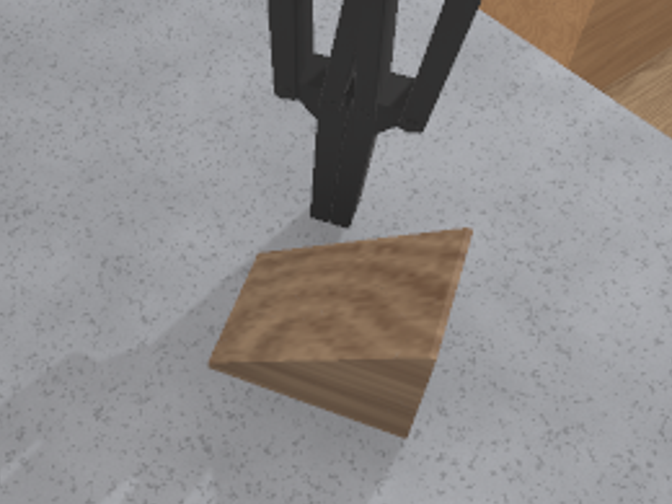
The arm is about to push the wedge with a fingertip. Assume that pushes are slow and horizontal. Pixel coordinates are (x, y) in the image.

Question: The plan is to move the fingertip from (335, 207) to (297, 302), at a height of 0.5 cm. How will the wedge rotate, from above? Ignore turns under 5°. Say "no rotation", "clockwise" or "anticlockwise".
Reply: anticlockwise
